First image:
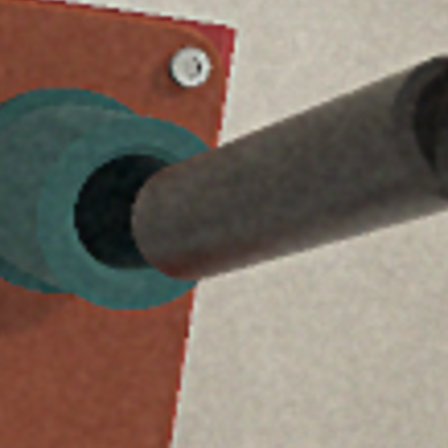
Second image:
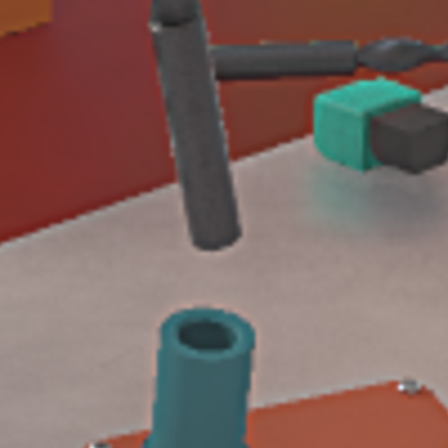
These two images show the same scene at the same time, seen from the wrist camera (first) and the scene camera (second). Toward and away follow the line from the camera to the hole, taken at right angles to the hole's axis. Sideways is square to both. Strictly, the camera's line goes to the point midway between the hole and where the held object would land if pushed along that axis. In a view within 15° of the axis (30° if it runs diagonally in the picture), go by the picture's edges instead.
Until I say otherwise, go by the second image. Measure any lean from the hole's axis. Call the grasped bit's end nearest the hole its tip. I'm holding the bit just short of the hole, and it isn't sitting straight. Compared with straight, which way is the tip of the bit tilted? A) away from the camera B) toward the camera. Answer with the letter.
A
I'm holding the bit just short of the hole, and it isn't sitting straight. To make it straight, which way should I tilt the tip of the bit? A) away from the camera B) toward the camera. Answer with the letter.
B
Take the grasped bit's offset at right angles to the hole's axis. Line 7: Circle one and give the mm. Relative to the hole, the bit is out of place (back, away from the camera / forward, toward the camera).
Forward, toward the camera, 2.5 mm
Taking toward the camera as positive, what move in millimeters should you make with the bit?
-2.5 mm
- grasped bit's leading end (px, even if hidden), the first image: (186, 223)
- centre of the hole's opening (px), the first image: (137, 213)
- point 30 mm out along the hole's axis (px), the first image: (224, 241)
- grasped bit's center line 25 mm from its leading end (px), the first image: (296, 185)
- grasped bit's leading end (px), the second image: (216, 240)
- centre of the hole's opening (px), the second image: (207, 333)
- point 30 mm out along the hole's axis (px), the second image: (218, 214)
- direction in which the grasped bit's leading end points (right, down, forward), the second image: [0.09, 0.87, 0.48]
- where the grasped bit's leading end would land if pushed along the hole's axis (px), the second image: (207, 339)
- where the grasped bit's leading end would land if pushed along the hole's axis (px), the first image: (116, 201)
